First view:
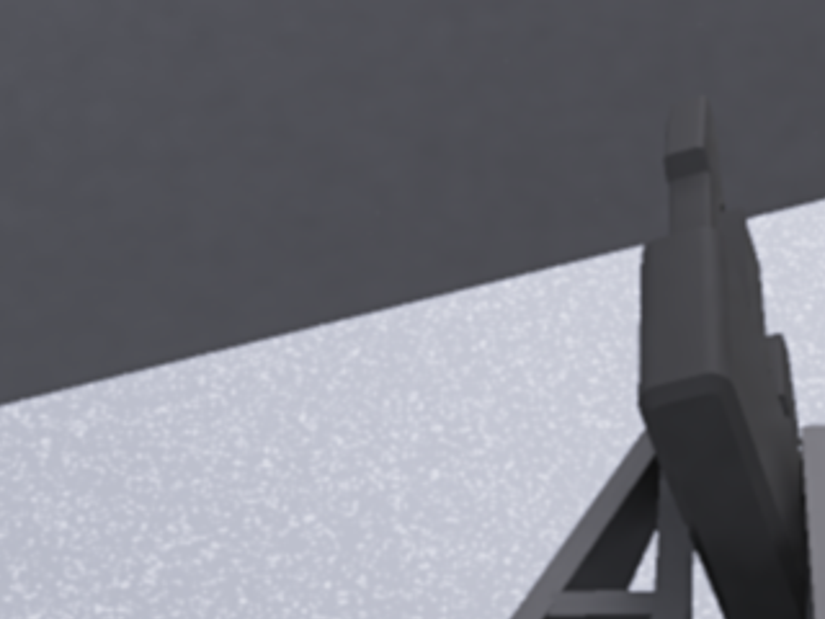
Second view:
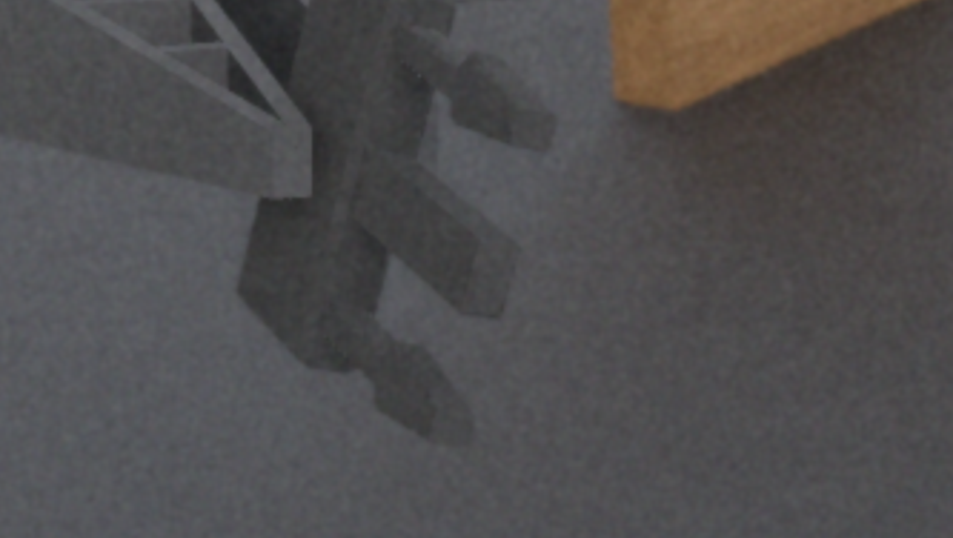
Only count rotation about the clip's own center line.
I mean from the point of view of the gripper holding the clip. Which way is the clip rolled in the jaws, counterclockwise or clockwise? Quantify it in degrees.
Counterclockwise, 15°
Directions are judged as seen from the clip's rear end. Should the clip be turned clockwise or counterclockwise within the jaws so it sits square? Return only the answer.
Clockwise
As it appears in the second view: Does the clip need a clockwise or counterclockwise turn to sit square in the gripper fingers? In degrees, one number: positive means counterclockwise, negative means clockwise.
15
